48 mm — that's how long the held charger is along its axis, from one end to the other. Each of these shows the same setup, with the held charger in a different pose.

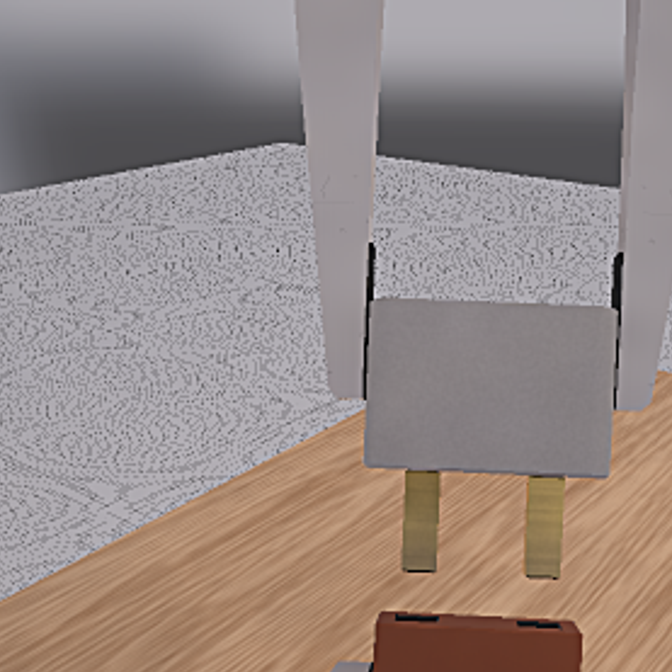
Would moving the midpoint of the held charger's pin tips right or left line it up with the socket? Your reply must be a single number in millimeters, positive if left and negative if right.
0
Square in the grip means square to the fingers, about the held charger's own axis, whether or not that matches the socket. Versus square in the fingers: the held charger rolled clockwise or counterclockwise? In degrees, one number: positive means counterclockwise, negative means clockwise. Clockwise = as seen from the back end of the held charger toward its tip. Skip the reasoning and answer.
0
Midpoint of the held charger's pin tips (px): [479, 574]

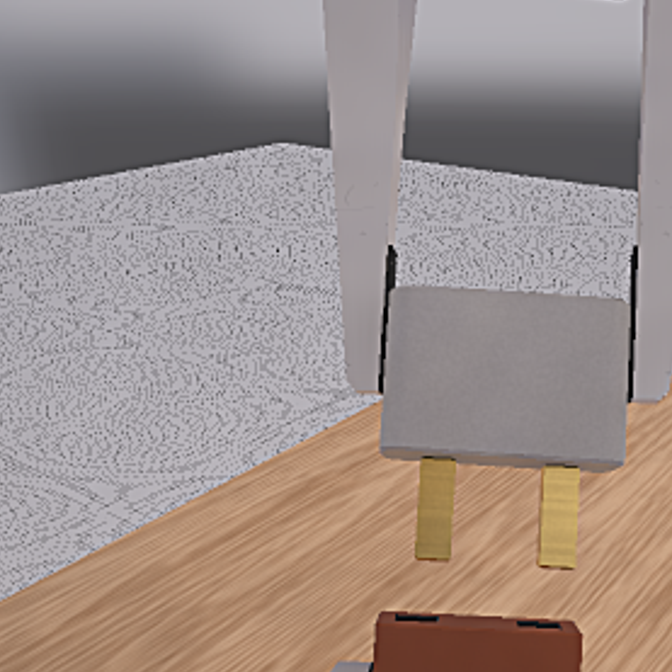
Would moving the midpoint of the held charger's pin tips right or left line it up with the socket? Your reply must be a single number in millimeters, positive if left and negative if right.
+2
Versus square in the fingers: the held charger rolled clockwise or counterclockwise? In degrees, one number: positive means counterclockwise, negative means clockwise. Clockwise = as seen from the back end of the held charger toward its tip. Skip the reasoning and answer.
+10
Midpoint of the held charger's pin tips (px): [493, 565]

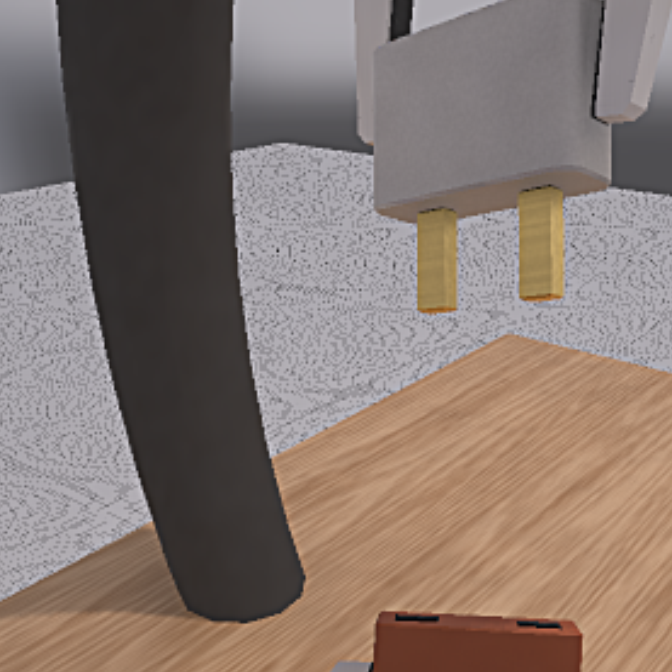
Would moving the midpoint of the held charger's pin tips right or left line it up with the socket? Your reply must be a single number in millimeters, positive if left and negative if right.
-1
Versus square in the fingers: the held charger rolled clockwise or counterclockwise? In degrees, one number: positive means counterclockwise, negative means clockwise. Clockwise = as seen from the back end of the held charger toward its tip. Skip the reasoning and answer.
+2
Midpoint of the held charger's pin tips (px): [487, 306]

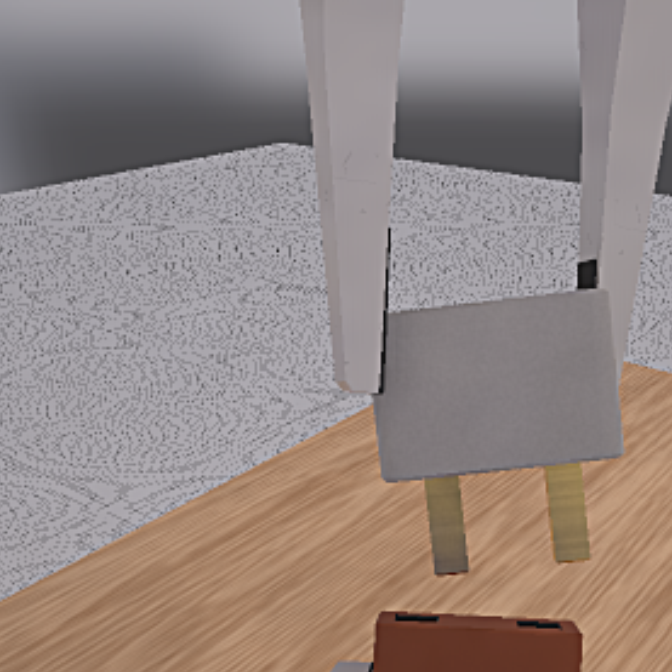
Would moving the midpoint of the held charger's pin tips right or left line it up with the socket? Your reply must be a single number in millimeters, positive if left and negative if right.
+6
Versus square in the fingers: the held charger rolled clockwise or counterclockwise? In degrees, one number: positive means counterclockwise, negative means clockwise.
-27
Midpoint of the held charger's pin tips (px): [511, 567]

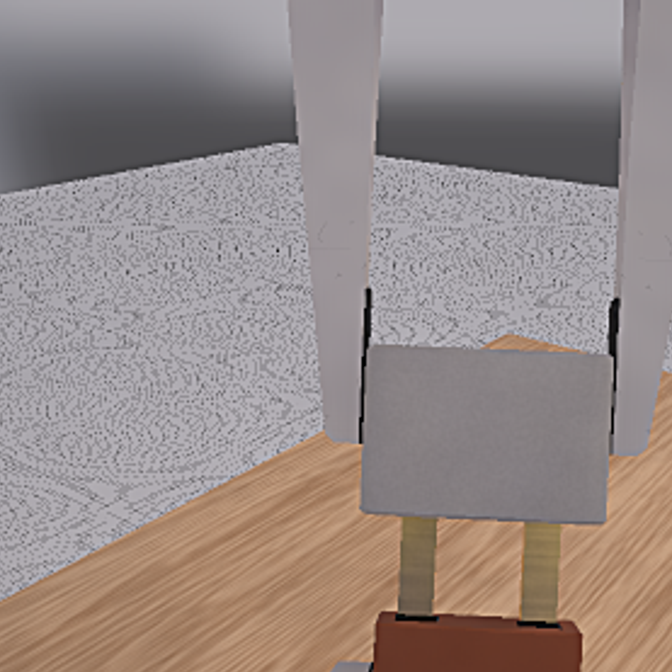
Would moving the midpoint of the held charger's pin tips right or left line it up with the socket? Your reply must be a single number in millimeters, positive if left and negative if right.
0
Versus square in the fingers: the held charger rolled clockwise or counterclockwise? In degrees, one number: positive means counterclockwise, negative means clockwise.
0
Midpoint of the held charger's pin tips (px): [476, 618]

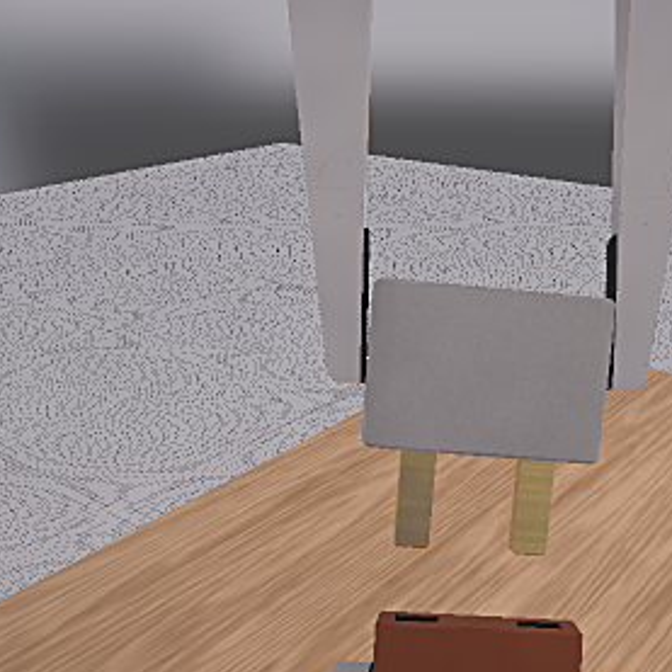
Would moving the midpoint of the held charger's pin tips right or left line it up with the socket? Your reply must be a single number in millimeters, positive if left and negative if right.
-2
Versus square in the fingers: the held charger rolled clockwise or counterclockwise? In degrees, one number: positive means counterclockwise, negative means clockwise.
+5
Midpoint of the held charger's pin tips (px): [468, 549]
